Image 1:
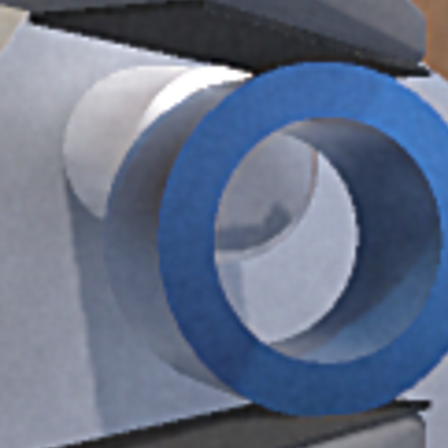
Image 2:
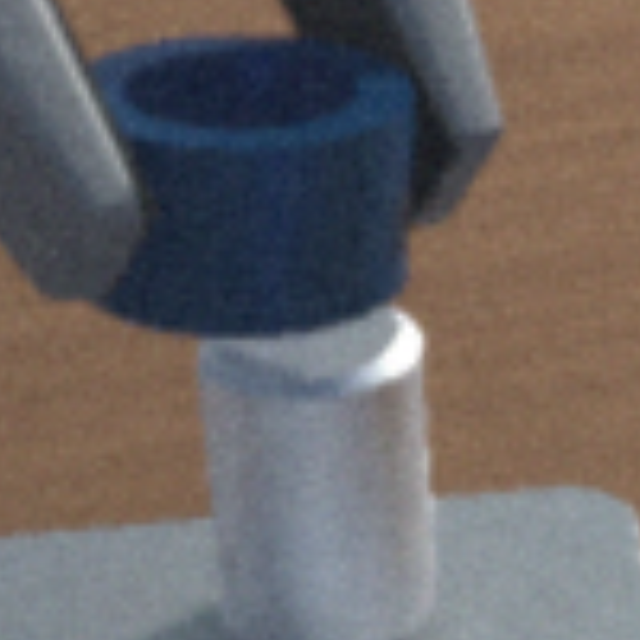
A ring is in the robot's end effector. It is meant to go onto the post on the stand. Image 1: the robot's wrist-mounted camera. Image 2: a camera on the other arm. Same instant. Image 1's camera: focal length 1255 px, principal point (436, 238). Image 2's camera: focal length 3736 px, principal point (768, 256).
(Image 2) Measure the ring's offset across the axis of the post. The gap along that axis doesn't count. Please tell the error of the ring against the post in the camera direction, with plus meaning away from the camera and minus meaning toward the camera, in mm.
-2.9 mm
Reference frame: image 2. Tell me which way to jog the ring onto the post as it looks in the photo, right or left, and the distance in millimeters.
Right, 5.3 millimeters
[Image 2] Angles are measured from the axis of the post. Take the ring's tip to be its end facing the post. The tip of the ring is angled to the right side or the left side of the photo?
It is angled to the left side.
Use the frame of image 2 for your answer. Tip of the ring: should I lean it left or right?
Right.
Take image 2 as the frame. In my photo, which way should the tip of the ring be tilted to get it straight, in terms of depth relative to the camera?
Away from the camera
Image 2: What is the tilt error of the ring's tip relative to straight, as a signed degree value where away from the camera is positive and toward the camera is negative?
-4°
